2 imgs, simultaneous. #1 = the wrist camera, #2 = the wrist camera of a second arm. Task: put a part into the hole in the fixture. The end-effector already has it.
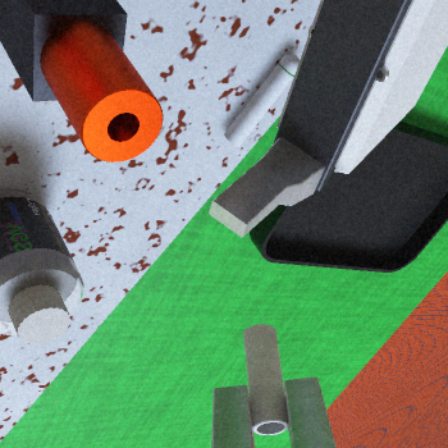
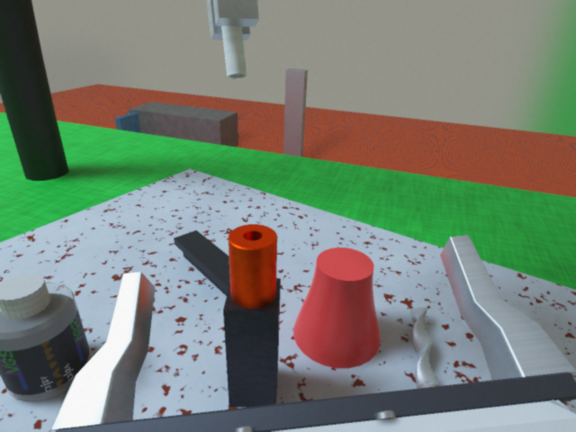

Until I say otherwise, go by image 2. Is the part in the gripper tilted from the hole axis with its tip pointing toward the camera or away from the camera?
toward
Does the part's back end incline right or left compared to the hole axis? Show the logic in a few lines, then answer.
Tip at [237, 76]
10 mm back along its center line: [233, 44]
If it were straight, that would be at [236, 43]
The difference has a component of 2.7 px left
At about 3.1 px/mm, that's 2.7 / 3.1 = 0.9 mm
Its back end leans asin(0.9 / 10) = 5° that way, so its tip points right
So: left
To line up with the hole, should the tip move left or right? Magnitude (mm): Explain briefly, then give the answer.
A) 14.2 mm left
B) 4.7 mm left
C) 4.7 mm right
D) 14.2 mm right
Tip at [237, 76], hole at [252, 235]
Gap along the axis ≈ 63.9 mm
Pushed straight in, it lands at [241, 239]
Its miss has a component of 11.3 px left
Scale that way ≈ 2.42 px/mm
Offset = 11.3 / 2.42 = 4.7 mm
So: C
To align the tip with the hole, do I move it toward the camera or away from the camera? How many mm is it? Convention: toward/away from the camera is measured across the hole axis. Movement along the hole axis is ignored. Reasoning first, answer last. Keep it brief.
Image 2: tip at [237, 76], hole at [252, 235]
Image 1: tip at [259, 333], hole at [123, 127]
Let g be the gap along the axis, d the offset away from image 2's camera, and s the offset to the right in image 2
s ≈ -4.7 mm
In image 2 it looks 53.1 mm out along the axis: 0.86 g + 0.52 d + 0.01 s = 53.1
In image 1 it looks 0.8 mm across the axis (right is positive): -0.9 d + 0.43 s = 0.8
Solving: g = 63.7 mm, d = -3.1 mm
So: 3.1 mm away
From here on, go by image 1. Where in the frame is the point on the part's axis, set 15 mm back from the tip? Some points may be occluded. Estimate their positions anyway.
[267, 401]
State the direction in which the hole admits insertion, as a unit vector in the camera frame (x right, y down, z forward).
[-0.47, -0.72, 0.51]
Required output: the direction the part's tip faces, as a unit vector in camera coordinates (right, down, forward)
[-0.09, -0.83, 0.55]
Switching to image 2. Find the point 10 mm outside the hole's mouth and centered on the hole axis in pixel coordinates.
[252, 214]
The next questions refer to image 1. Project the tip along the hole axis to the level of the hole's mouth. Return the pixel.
[135, 140]
